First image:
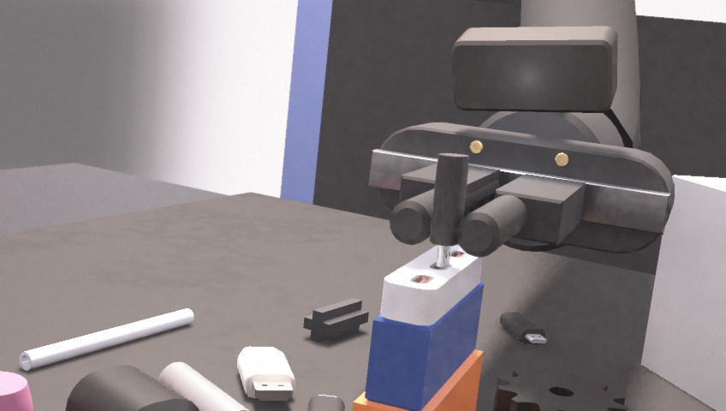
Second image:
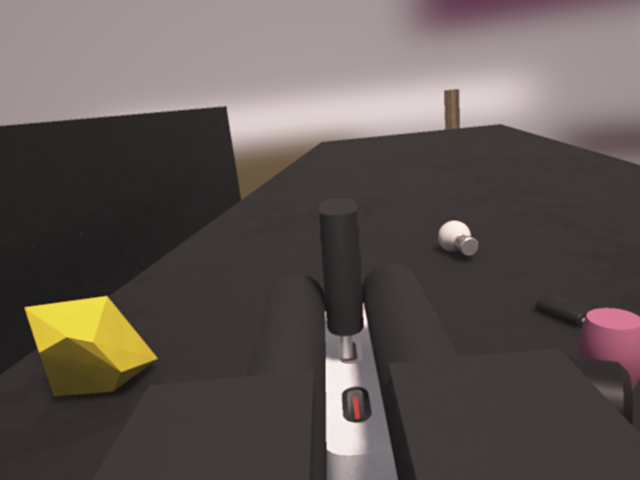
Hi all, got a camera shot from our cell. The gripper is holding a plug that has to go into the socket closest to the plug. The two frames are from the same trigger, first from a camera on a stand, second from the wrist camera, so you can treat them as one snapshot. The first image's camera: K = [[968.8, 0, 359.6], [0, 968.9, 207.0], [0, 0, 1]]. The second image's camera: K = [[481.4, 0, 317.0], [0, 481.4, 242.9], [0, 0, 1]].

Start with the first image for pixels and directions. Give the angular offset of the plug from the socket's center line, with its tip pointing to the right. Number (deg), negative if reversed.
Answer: 1
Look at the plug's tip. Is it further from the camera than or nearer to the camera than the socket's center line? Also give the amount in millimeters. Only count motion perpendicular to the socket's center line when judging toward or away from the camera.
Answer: 0 mm
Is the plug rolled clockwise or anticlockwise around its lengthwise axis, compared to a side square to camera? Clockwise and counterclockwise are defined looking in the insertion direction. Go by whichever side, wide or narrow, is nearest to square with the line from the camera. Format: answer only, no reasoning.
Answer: Clockwise
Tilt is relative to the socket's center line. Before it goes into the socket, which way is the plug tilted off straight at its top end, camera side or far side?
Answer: Far side
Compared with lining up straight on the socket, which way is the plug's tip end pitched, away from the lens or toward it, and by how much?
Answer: Toward the lens, 3°
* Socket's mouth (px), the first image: (440, 266)
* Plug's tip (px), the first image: (442, 265)
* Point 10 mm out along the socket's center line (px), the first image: (444, 233)
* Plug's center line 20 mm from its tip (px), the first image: (449, 199)
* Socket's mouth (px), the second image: (350, 351)
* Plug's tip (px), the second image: (346, 349)
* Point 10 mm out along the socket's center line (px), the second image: (345, 310)
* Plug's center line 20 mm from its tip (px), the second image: (341, 267)
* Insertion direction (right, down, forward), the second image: [0.11, 0.95, 0.28]
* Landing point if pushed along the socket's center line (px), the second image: (346, 350)
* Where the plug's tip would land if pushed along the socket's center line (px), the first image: (442, 266)
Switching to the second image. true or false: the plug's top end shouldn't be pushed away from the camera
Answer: false
